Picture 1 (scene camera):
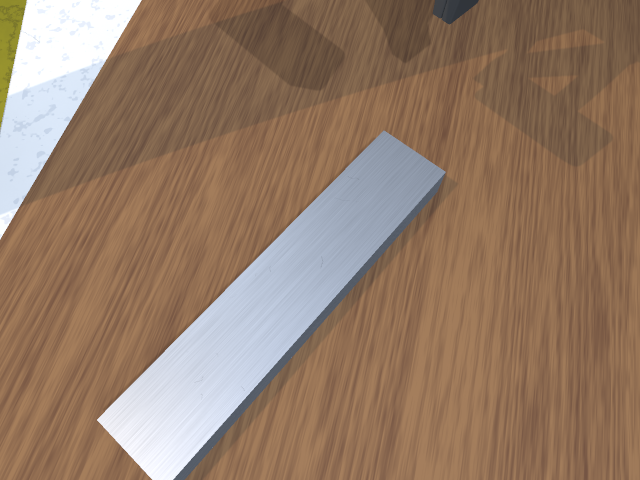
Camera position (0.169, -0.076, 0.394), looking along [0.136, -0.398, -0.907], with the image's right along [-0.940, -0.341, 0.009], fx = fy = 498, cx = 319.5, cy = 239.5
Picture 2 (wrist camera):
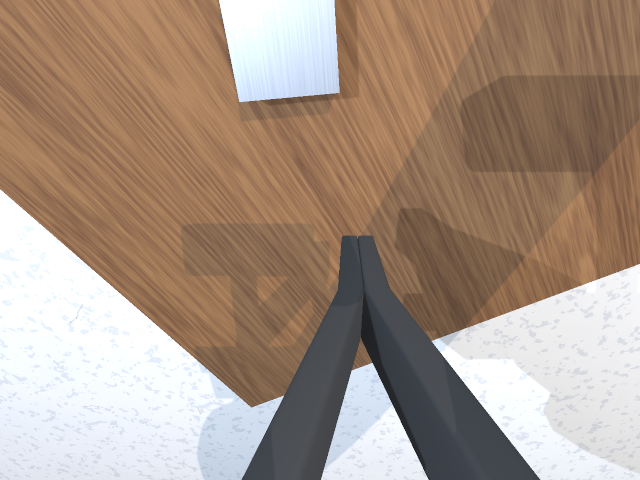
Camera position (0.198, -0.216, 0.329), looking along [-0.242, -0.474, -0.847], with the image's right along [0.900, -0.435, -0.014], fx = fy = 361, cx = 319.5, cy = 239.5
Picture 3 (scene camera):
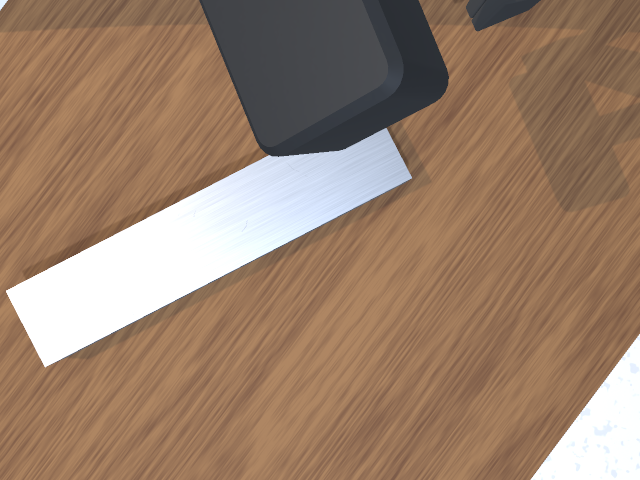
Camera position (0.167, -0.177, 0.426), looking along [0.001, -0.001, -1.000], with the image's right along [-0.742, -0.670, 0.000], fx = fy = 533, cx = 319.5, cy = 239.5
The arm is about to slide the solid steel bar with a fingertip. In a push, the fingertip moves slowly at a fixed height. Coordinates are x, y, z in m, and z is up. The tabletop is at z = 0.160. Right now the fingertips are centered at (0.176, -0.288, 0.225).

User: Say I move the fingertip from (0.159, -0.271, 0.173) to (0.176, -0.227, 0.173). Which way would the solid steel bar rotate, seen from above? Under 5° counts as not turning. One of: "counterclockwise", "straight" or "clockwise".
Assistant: straight
